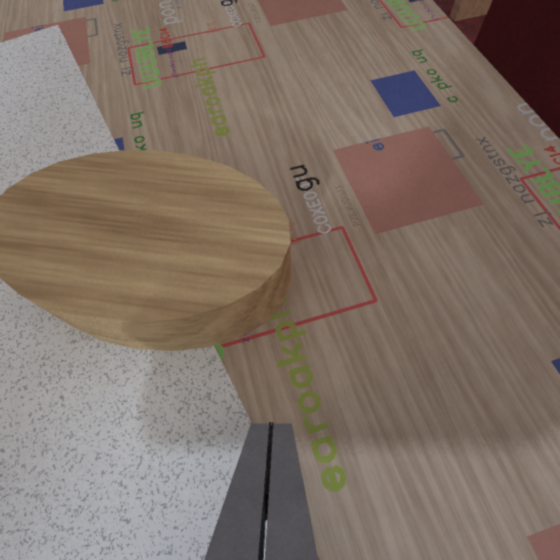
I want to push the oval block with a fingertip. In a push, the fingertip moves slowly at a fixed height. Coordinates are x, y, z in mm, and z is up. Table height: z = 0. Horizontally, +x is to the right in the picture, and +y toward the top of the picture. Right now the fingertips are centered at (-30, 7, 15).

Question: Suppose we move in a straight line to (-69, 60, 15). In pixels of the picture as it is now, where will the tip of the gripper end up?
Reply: (183, 300)

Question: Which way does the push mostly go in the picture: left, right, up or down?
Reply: up

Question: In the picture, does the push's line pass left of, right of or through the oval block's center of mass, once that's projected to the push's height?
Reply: Through it

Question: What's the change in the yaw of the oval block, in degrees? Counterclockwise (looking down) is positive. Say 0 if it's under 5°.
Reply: 0

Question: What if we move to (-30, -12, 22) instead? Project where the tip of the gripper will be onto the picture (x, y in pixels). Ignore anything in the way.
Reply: (270, 496)

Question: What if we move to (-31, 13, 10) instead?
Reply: (270, 418)
